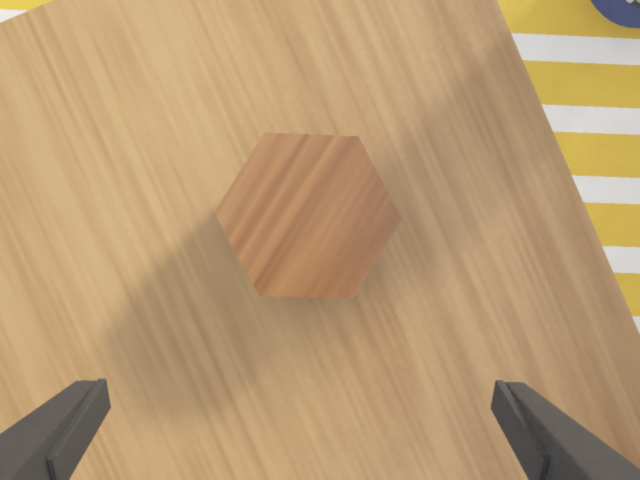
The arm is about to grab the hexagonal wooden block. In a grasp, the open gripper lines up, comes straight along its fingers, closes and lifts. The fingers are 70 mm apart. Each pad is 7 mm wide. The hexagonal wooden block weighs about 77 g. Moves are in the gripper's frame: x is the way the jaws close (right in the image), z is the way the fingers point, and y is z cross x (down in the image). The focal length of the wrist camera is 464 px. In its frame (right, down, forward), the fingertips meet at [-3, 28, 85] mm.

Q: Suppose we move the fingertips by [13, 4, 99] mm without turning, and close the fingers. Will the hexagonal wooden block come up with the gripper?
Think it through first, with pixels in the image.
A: Open fingertips: [247, 232] and [428, 234]
Their height above the table: 34 mm
Way in: a finger hits the hexagonal wooden block at [242, 246].
Answer: No.
